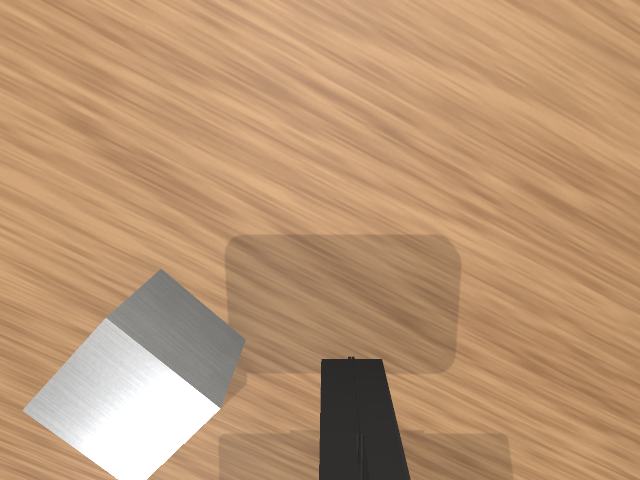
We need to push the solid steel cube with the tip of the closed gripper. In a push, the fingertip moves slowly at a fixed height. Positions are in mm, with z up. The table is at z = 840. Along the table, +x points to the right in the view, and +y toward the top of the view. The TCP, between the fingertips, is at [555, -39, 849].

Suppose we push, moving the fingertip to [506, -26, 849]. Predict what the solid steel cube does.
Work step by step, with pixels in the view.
The push goes from [351, 375] to [179, 332].
In the view, it goes mostly left.
The center of mass is at [148, 370]. Projected to the push's height, it's at [158, 356].
The push's line passes above the center of mass.
Pushing left, above the center of mass, turns it counterclockwise.
Answer: It slides, and turns counterclockwise by about 25° (seen from above).
